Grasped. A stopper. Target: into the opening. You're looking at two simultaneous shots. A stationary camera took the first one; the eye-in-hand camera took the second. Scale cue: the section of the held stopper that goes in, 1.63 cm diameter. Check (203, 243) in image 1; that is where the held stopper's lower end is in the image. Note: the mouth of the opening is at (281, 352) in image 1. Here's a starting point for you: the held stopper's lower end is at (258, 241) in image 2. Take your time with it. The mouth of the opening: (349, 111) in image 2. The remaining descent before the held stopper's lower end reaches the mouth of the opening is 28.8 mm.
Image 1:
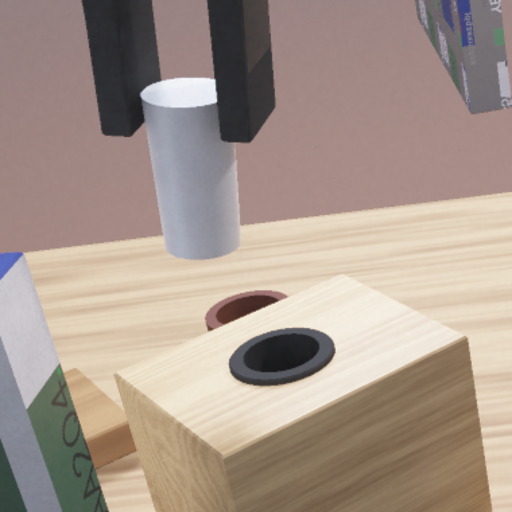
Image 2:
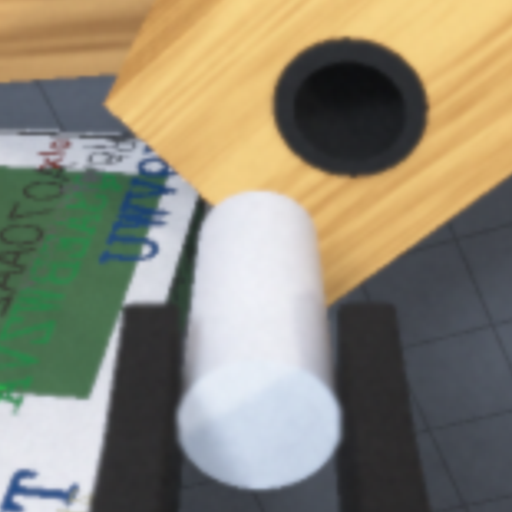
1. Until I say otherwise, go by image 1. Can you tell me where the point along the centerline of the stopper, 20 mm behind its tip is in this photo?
(193, 152)
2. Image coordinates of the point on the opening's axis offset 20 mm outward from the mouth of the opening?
(262, 271)
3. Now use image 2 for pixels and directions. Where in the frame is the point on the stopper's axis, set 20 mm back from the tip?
(258, 346)
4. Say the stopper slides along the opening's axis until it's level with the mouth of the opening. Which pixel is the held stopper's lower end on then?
(282, 128)
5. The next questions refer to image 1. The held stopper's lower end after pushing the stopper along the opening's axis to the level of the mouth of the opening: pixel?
(233, 363)
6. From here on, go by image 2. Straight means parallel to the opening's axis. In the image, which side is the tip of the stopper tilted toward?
Left
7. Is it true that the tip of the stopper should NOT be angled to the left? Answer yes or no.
yes
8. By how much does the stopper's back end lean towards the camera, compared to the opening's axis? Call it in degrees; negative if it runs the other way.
1
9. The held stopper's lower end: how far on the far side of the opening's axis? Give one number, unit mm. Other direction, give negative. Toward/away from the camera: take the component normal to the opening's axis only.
4.8
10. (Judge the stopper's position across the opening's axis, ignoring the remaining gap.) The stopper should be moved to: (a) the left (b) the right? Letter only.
b
